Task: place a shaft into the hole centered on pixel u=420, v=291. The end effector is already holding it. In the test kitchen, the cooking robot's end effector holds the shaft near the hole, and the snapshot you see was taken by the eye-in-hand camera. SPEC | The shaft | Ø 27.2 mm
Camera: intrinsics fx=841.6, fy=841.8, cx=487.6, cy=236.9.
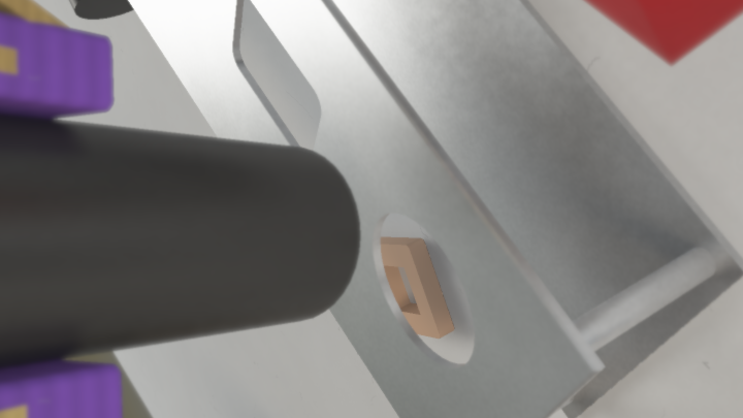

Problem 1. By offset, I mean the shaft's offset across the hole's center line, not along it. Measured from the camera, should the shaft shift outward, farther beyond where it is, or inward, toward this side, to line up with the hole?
Inward

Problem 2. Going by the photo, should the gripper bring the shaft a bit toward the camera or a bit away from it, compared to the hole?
A bit toward the camera, 3.0 mm.

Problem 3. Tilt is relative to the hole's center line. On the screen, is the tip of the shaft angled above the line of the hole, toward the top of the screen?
No

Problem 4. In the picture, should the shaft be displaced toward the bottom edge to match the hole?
Yes

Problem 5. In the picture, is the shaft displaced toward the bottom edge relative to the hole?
No

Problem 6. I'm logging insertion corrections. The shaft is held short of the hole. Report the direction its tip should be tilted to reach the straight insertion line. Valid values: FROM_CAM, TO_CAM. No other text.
TO_CAM
